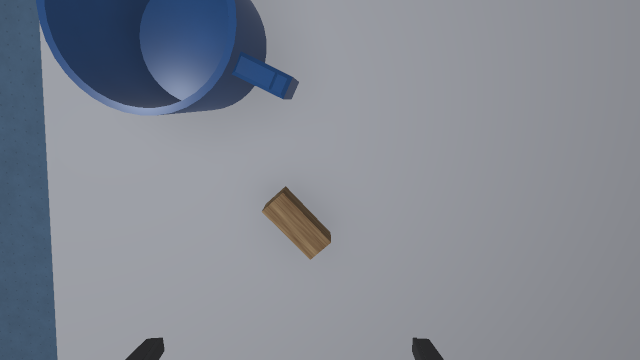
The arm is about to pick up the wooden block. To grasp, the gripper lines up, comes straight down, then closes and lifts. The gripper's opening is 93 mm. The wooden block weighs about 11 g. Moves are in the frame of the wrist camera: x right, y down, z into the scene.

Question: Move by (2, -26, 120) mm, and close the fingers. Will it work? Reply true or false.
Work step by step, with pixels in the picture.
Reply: Open fingertips: (243, 228) and (368, 228)
Their height above the table: 10 mm
Way in: clear.
The fingers overlap it by 8 mm from their tips.
Width at the pads: 32 mm
Once gripped, the pads press on it about 15° from head-on.
Weight: about 11 g
Center of mass: (297, 222), 5 mm horizontally from the middle of where it's gripped
The pads can hold that.
Answer: true

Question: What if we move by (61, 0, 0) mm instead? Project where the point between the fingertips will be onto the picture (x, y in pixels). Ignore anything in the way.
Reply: (450, 343)

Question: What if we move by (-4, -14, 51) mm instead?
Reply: (290, 268)
